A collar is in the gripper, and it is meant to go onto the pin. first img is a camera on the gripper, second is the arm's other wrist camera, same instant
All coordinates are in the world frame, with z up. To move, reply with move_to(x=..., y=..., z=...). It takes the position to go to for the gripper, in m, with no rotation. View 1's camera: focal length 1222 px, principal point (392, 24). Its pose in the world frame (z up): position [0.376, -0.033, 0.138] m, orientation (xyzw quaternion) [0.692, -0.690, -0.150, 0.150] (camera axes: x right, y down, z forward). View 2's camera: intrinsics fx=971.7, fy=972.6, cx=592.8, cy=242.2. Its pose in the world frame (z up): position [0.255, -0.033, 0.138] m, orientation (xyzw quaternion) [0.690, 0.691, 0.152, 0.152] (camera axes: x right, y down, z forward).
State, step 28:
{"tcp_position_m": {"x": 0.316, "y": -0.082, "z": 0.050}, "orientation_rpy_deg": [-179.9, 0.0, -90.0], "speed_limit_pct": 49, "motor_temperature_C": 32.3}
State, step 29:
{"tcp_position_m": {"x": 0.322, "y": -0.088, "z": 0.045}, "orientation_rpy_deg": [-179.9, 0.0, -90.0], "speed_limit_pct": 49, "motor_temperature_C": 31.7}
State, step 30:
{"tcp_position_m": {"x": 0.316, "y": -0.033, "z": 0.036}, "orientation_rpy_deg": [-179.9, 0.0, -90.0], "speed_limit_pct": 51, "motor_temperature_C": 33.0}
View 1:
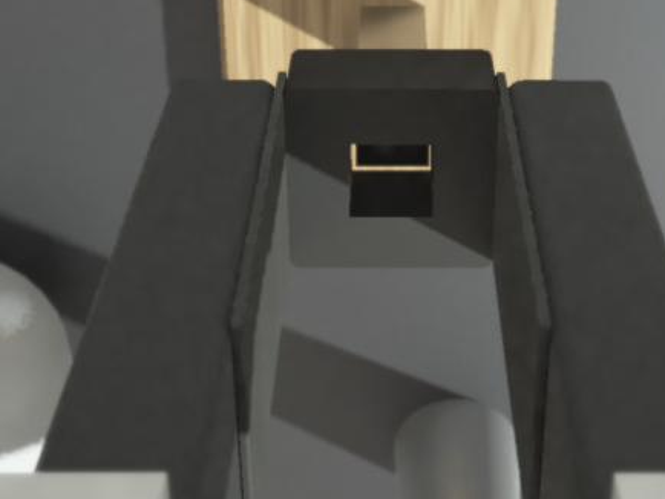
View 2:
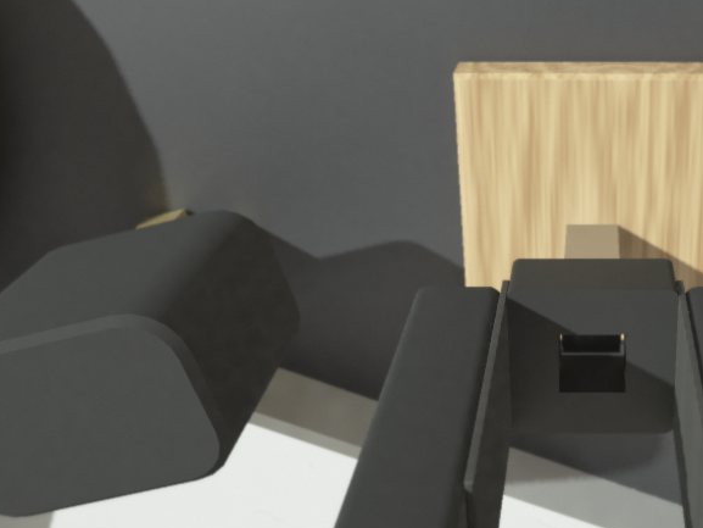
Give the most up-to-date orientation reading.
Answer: [-179.9, 0.0, -90.0]

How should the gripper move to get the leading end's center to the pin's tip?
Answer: move_to(x=0.316, y=-0.033, z=0.036)
